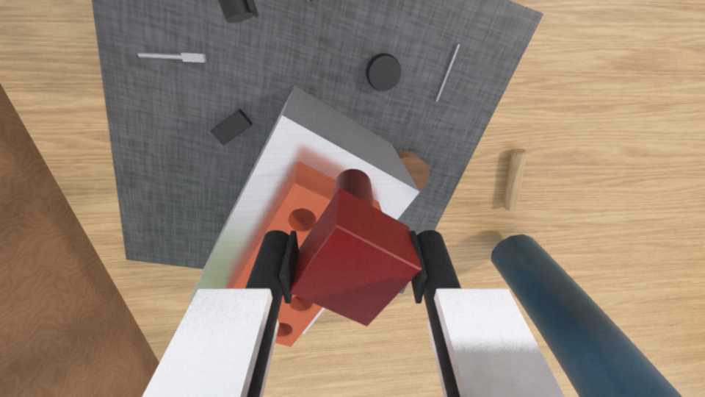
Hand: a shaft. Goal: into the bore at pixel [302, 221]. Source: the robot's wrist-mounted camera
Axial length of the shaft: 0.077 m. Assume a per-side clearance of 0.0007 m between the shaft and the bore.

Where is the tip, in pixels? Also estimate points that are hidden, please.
[352, 184]
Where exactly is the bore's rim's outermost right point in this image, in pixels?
[316, 220]
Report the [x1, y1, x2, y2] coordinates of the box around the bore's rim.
[287, 209, 316, 232]
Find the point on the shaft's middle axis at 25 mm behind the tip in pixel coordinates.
[353, 205]
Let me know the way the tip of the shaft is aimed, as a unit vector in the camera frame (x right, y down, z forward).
[0.00, -0.46, 0.89]
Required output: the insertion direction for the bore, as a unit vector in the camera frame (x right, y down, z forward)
[-0.09, -0.51, 0.86]
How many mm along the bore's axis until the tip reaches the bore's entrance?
44.3 mm
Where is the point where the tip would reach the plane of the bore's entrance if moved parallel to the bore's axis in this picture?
[346, 154]
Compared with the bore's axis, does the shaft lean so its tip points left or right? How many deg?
right, 6°
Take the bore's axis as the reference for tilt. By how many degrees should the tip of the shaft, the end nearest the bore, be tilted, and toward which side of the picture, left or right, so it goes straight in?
6° to the left
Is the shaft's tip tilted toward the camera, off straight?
No.
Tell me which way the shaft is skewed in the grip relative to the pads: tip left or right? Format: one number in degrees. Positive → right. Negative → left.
0
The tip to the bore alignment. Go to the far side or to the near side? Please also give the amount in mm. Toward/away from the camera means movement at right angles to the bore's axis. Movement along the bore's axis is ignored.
far side, 55.5 mm
